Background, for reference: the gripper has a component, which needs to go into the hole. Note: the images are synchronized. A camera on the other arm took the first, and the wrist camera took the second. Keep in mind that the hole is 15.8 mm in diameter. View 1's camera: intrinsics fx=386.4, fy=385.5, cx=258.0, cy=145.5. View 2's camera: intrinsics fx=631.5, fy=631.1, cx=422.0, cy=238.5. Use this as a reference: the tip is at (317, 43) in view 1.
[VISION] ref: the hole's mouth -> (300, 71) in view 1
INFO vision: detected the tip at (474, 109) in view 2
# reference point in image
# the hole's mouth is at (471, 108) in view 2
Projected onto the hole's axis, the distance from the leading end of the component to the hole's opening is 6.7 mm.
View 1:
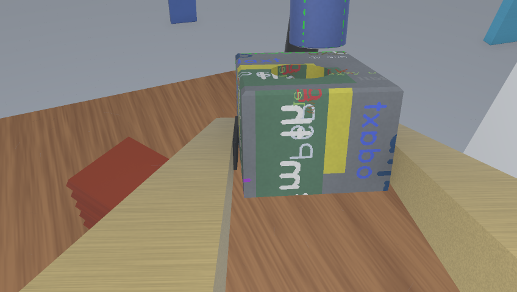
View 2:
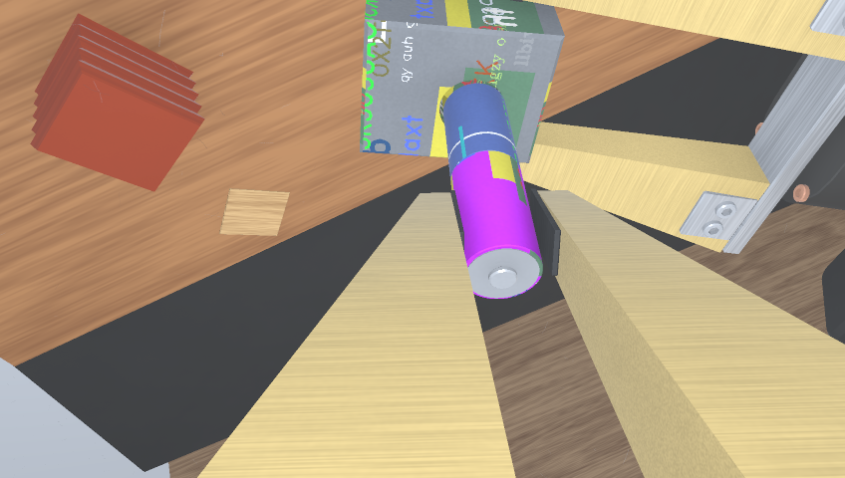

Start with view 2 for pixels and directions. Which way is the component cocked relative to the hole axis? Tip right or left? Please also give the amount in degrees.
Left, 0.9°

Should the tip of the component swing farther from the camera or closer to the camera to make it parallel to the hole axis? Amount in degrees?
Farther, 0.4°

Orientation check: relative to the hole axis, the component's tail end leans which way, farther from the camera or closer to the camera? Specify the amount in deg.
Farther, 0.4°

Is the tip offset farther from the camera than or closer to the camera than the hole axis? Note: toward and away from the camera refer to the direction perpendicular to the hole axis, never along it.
Closer

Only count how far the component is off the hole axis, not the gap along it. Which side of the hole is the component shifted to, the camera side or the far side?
The camera side, 4.2 mm.
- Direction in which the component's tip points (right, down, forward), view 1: [0.00, 0.90, 0.43]
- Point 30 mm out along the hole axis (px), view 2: (483, 190)
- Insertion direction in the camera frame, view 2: [-0.02, -0.71, 0.70]
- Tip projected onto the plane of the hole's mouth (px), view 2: (472, 93)
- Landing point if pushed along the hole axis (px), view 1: (315, 70)

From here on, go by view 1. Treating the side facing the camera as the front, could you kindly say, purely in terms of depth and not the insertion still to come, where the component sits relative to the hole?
Behind it
